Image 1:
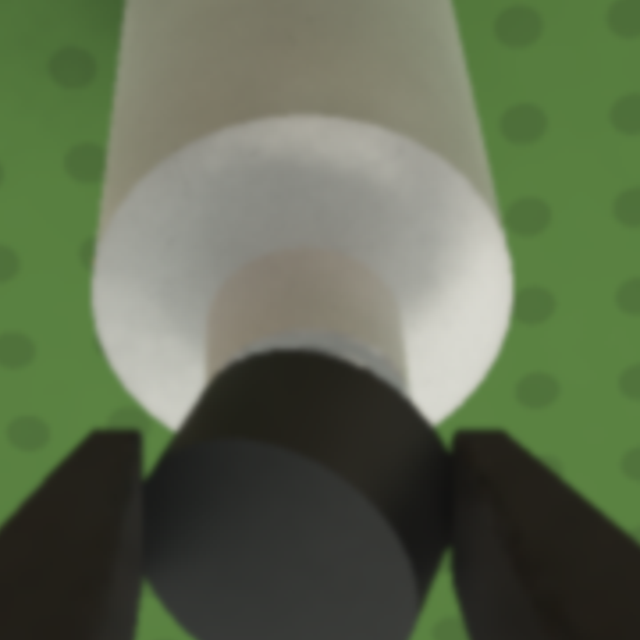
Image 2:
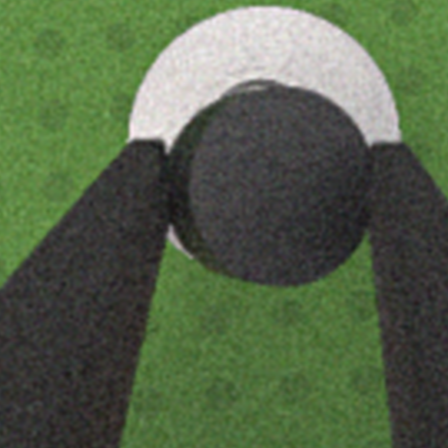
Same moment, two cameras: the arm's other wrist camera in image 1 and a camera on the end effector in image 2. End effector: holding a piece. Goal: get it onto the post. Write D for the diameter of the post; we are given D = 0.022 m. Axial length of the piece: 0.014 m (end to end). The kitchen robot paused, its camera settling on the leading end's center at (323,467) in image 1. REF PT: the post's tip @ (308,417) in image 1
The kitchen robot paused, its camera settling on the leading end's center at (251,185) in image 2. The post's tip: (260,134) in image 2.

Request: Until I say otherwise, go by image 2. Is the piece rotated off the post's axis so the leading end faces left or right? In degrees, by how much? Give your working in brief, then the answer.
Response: Leading end at (251,185)
10 mm back along its center line: (276,185)
If it were straight, that would be at (248,185)
The difference has a component of 26.9 px right
At about 7.31 px/mm, that's 26.9 / 7.31 = 3.7 mm
Its back end leans asin(3.7 / 10) = 22° that way, so its leading end points left
=> 22° left

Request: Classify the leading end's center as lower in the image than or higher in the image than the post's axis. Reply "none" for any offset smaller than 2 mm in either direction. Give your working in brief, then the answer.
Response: Leading end at (251,185), post at (260,134)
Gap along the axis ≈ 17.3 mm
Pushed straight on, it lands at (255,186)
Its miss has a component of 51.4 px down in the image
Scale that way ≈ 6.31 px/mm
Offset = 51.4 / 6.31 = 8.1 mm
=> lower

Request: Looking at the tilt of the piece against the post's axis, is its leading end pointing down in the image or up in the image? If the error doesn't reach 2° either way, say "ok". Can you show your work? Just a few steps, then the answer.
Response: Leading end at (251,185)
10 mm back along its center line: (276,185)
If it were straight, that would be at (248,185)
The difference has a component of 0.2 px down in the image
At about 7.38 px/mm, that's 0.2 / 7.38 = 0.0 mm
Its back end leans asin(0.0 / 10) = 0° that way
=> ok
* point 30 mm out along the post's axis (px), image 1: (319,635)
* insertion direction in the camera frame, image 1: [0.00, -0.40, 0.92]
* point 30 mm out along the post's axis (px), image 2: (254,124)
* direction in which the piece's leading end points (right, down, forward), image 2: [-0.38, 0.12, 0.92]
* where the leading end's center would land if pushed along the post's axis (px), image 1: (316,353)

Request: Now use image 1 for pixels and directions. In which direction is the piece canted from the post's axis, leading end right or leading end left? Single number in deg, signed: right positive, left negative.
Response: 22

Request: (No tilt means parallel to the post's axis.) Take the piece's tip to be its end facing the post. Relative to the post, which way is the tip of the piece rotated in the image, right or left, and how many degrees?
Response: Right, 22 degrees
